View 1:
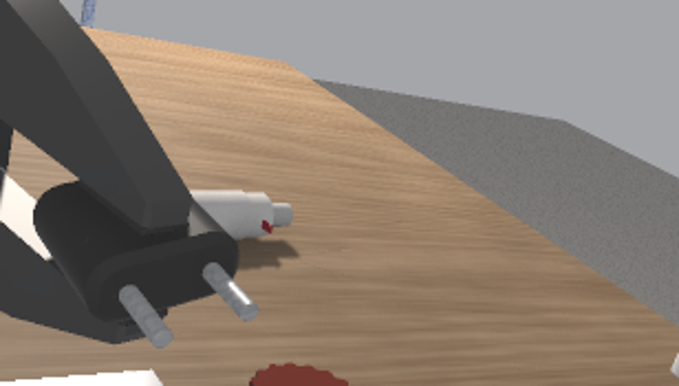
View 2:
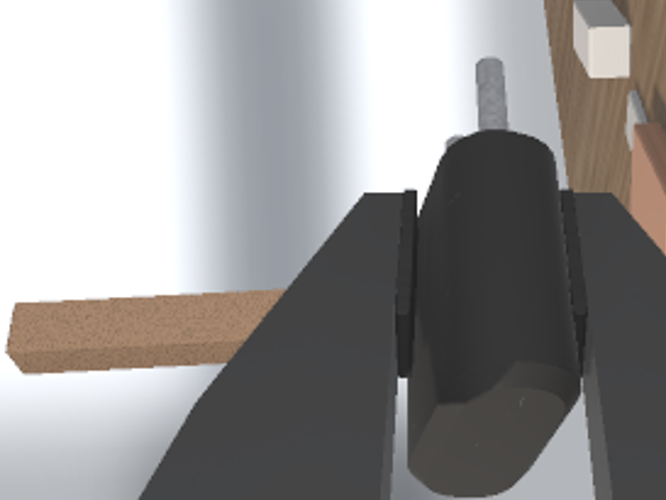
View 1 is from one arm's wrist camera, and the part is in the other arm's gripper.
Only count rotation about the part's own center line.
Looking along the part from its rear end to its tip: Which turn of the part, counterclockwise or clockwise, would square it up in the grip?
Counterclockwise
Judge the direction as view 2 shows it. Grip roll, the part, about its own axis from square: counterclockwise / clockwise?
Clockwise
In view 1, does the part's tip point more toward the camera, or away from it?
Toward
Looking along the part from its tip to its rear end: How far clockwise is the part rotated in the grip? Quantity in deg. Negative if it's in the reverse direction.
-15
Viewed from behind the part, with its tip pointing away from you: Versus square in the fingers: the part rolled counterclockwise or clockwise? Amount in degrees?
15° clockwise
